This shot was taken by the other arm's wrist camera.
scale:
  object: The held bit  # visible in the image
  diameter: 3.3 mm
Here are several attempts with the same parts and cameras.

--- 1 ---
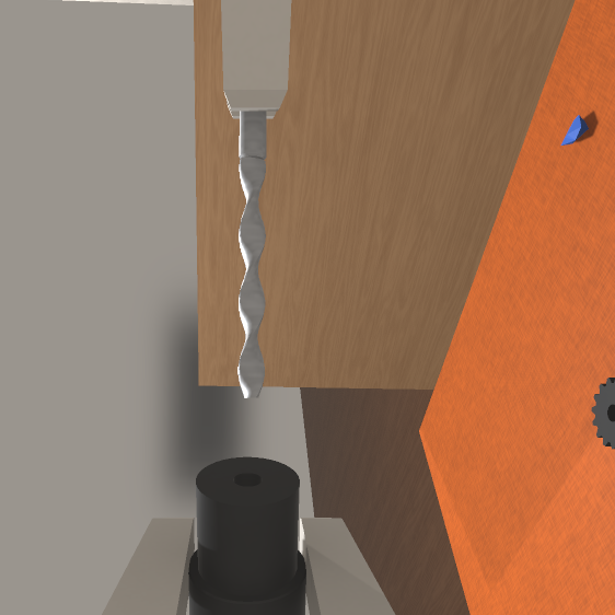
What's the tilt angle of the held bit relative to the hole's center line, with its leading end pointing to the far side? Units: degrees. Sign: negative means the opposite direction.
-19.3

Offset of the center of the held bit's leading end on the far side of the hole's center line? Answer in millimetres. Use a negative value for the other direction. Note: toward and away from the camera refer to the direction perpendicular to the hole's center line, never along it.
-8.5

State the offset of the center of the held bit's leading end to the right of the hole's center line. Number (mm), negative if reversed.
0.4
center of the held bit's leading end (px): (251, 397)
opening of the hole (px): (247, 479)
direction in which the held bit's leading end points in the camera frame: [-0.01, 1.00, 0.00]
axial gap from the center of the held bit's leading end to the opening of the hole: 15.7 mm

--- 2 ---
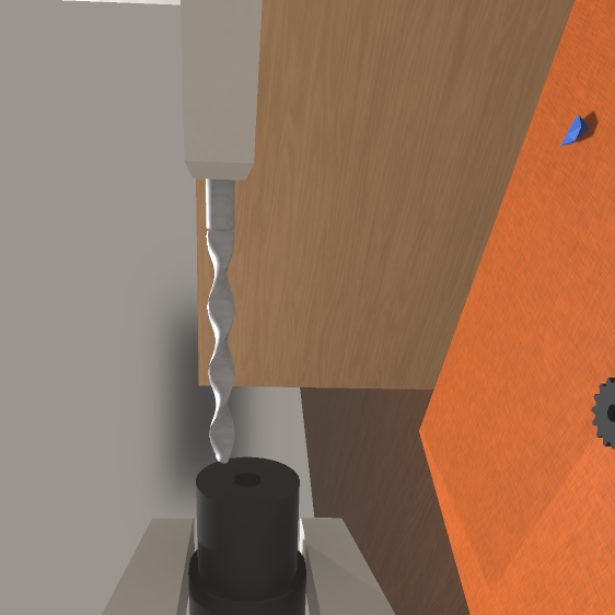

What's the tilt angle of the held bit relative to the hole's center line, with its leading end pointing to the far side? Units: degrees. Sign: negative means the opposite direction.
-1.7

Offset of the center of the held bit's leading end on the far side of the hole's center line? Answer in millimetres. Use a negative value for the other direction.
-5.8

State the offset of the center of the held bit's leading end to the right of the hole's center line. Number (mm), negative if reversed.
-3.5
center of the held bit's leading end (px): (222, 458)
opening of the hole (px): (247, 479)
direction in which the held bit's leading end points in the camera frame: [0.00, 0.95, 0.30]
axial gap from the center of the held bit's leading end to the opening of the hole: 6.2 mm

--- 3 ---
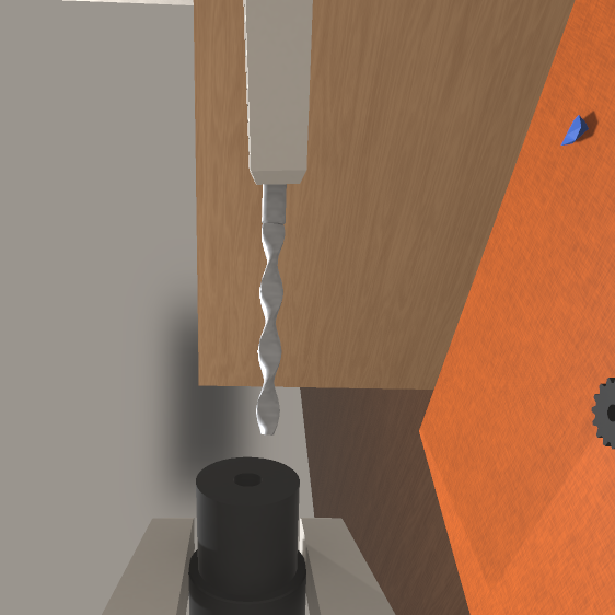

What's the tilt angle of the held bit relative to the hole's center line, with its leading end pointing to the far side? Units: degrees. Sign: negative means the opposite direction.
-19.4

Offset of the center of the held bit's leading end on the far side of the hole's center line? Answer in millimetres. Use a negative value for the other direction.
-0.2

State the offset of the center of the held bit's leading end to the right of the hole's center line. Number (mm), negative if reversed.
2.7
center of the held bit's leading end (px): (267, 434)
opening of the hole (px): (247, 479)
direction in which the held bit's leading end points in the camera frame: [-0.03, 1.00, 0.00]
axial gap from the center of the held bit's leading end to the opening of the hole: 7.2 mm

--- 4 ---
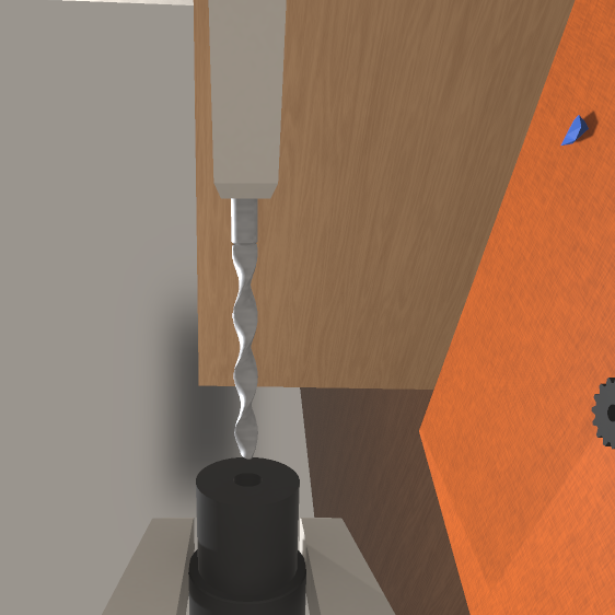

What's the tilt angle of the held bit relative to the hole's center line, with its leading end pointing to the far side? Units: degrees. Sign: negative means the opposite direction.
-0.1

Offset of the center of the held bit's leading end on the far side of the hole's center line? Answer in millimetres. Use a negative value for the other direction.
0.0

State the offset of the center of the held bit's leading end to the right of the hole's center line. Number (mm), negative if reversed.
-0.2
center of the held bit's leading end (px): (246, 454)
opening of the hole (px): (247, 479)
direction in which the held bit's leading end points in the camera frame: [0.01, 0.94, 0.33]
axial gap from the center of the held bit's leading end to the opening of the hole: 4.0 mm

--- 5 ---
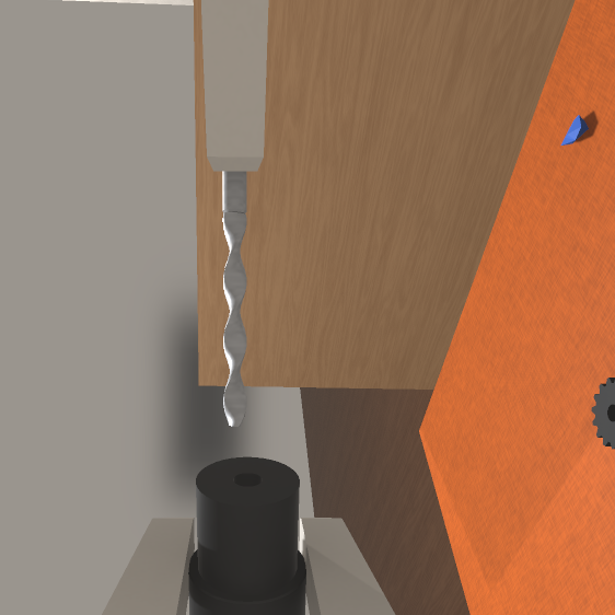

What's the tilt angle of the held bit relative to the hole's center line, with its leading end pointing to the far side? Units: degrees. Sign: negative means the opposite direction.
-17.7

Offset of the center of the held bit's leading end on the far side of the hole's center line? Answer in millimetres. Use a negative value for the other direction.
-0.2

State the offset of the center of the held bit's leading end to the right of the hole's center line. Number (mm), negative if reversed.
-1.8
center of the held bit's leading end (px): (235, 425)
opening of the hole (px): (247, 479)
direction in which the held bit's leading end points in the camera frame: [0.00, 1.00, 0.03]
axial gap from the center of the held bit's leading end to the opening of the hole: 8.5 mm

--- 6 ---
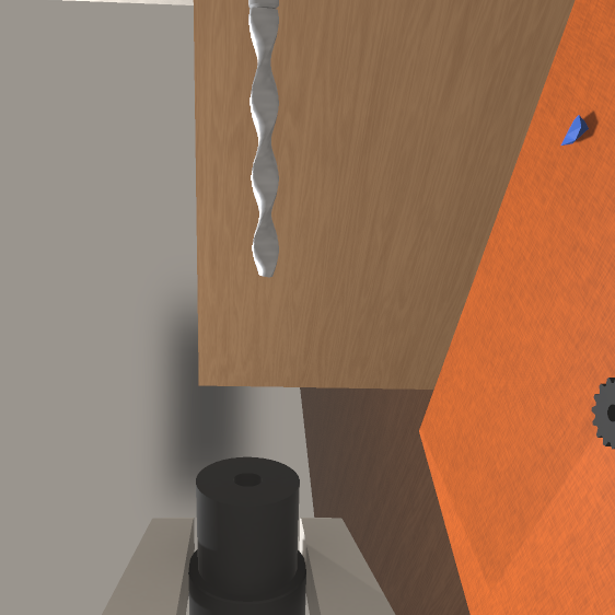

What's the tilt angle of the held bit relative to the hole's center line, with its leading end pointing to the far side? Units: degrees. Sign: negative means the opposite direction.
1.3

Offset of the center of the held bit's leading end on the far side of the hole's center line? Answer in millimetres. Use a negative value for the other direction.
-1.4

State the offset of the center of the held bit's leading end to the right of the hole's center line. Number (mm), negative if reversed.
2.2
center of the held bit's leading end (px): (265, 274)
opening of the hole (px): (247, 479)
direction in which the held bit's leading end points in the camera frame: [0.02, 0.94, 0.35]
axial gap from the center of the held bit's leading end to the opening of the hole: 29.5 mm

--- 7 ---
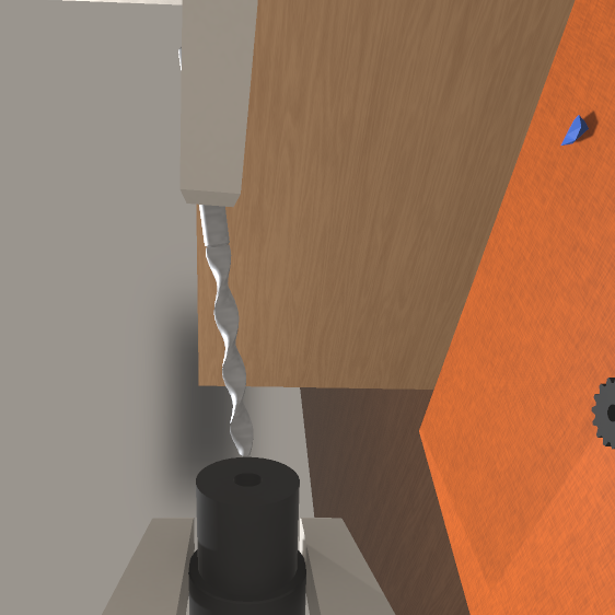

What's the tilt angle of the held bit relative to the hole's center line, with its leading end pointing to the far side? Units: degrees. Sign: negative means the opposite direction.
-3.8

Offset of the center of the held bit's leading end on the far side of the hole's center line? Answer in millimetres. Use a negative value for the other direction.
1.3

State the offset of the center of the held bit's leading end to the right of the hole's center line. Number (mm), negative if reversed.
-0.5
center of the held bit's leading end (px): (244, 452)
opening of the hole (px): (247, 479)
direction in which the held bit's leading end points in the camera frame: [0.12, 0.96, 0.27]
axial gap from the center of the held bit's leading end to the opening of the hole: 3.6 mm

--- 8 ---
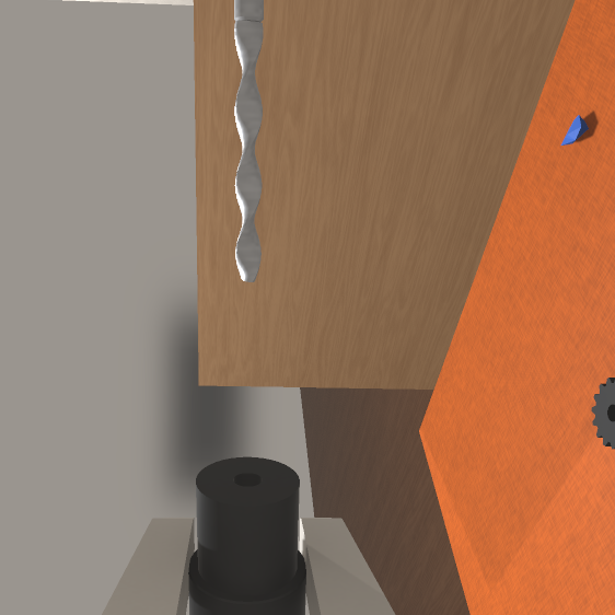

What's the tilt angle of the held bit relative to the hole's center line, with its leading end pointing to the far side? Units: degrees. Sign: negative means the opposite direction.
0.0

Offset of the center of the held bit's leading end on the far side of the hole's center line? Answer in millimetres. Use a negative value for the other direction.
0.0

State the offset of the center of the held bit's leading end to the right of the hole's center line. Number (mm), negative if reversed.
0.0
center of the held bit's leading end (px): (248, 280)
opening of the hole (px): (247, 479)
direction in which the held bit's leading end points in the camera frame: [0.00, 0.94, 0.33]
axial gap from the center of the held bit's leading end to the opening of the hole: 28.6 mm
